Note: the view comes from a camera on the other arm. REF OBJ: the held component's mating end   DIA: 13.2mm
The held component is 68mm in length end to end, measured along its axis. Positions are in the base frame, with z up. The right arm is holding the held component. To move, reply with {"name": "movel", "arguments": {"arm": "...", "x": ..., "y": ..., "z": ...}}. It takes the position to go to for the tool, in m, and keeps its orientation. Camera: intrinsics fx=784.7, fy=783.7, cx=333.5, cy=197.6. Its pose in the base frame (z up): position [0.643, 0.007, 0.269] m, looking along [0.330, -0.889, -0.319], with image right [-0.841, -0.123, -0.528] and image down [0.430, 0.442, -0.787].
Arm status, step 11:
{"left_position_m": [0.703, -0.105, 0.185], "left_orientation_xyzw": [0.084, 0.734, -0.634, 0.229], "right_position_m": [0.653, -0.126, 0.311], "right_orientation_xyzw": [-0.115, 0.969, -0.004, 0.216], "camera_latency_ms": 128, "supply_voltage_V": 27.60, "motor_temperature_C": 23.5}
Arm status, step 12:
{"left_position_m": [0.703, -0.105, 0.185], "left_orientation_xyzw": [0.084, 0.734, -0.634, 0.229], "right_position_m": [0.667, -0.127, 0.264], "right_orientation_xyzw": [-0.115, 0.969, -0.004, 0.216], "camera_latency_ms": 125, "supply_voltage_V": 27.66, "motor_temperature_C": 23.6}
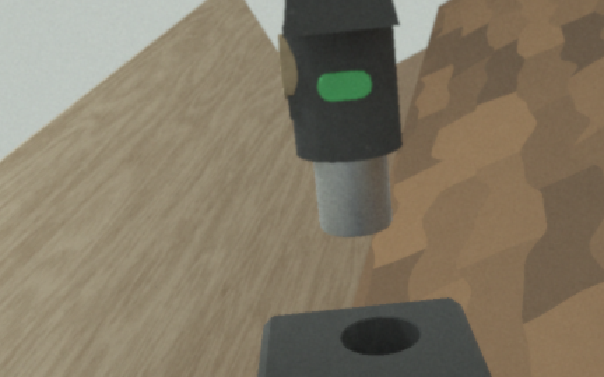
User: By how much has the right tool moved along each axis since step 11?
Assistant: [0.014, -0.001, -0.047]
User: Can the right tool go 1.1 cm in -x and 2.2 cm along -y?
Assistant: {"name": "movel", "arguments": {"arm": "right", "x": 0.656, "y": -0.149, "z": 0.264}}
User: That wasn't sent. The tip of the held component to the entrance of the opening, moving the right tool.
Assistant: {"name": "movel", "arguments": {"arm": "right", "x": 0.674, "y": -0.124, "z": 0.243}}
